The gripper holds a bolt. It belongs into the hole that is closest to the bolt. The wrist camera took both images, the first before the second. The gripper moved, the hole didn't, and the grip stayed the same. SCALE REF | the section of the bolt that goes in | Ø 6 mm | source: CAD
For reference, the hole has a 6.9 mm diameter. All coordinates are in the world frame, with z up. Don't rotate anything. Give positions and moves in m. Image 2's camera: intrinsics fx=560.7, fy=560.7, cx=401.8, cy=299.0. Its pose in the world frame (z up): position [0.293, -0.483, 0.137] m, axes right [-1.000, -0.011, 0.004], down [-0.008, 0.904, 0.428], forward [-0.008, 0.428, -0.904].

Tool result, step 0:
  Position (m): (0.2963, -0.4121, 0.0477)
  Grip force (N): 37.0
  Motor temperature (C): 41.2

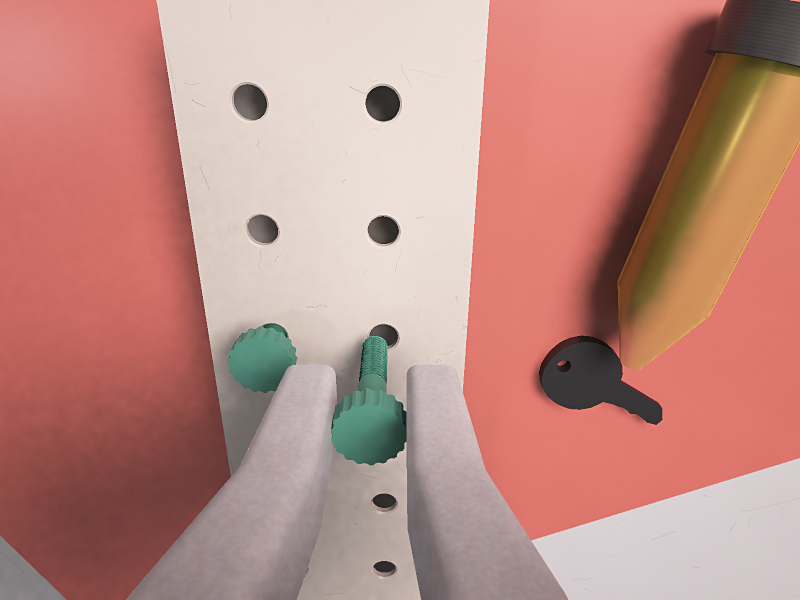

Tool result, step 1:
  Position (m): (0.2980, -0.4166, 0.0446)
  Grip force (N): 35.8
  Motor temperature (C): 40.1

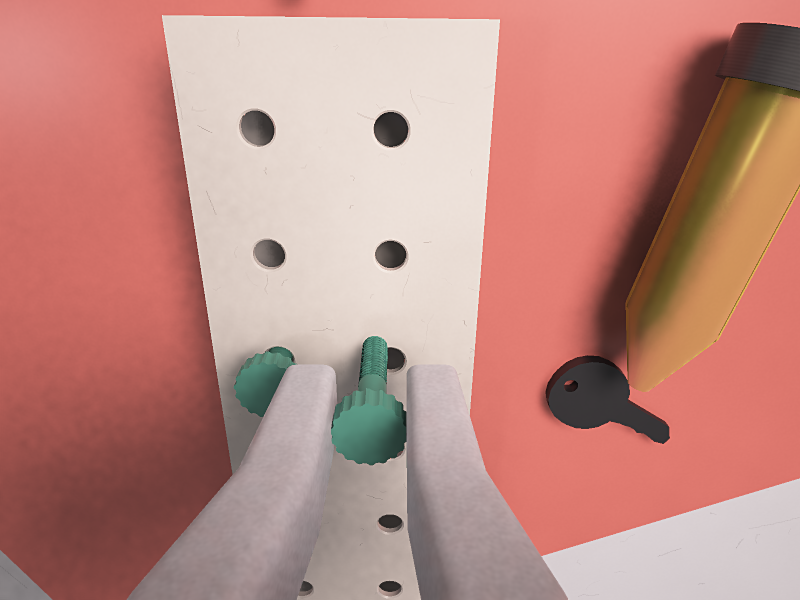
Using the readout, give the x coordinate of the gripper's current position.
0.2980

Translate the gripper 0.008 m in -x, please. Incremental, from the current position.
(-0.0080, 0.0000, 0.0000)

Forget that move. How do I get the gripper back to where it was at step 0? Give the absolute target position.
(0.2963, -0.4121, 0.0477)
